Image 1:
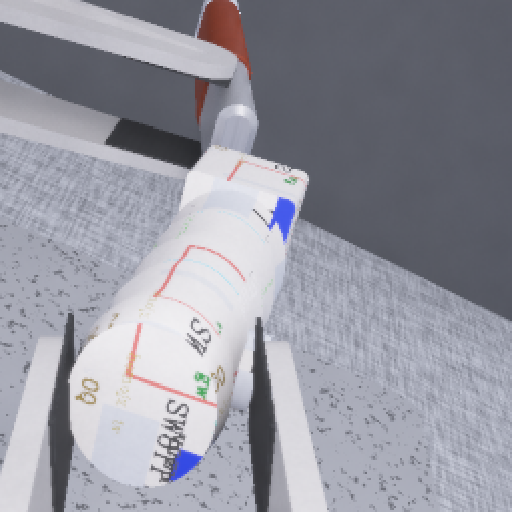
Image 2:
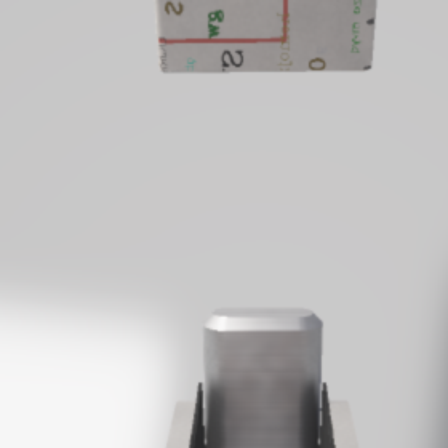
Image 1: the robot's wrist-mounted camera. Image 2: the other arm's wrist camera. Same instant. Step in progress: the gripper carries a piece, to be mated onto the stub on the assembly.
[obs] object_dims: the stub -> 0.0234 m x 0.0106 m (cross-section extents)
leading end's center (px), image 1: [239, 232]
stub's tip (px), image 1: [230, 151]
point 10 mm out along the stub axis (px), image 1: [232, 166]
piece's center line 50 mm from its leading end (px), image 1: [179, 339]
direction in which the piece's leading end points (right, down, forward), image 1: [0.25, -0.43, 0.87]
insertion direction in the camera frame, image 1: [-0.01, -0.51, 0.86]
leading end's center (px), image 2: [264, 54]
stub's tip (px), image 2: [262, 312]
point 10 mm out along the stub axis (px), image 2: [262, 261]
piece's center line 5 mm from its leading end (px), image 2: [263, 23]
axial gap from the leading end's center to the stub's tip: 45.9 mm
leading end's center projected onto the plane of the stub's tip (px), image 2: [263, 312]
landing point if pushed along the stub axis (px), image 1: [230, 152]

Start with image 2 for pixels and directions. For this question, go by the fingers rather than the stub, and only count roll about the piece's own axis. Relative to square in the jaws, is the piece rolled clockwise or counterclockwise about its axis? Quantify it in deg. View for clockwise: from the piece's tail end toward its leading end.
clockwise, 11 degrees

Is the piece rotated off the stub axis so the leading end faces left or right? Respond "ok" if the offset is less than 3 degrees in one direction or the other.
ok

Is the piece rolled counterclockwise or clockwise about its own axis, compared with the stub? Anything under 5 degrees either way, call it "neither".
neither

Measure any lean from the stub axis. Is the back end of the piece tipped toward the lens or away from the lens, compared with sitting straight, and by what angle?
Toward the lens, 15°

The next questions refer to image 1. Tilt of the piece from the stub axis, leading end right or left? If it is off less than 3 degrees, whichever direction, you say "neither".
right
